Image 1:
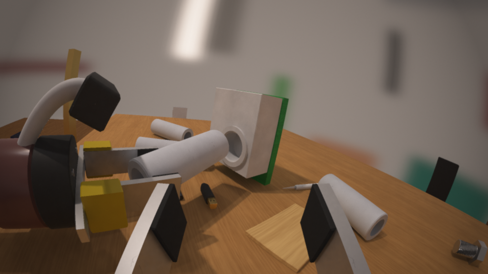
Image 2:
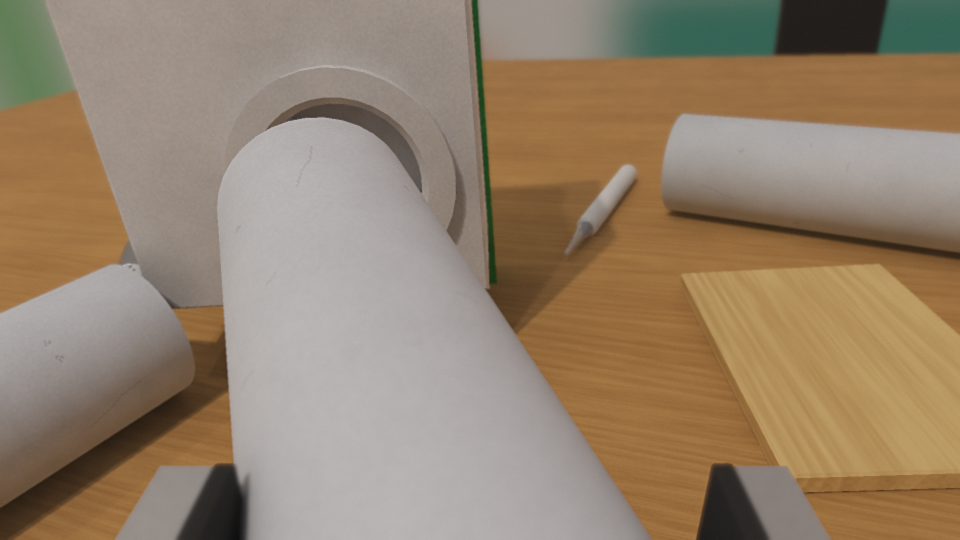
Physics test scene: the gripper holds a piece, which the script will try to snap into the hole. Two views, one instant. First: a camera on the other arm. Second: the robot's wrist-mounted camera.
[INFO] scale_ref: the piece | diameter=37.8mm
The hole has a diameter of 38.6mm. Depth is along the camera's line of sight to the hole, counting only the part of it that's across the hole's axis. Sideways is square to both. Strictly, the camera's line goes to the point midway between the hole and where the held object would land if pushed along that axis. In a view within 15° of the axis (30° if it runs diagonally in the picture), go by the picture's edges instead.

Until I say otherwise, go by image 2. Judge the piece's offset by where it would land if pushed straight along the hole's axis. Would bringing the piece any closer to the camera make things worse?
Yes

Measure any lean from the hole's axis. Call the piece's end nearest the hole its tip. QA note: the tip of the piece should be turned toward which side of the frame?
Right

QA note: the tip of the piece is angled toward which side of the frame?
Left
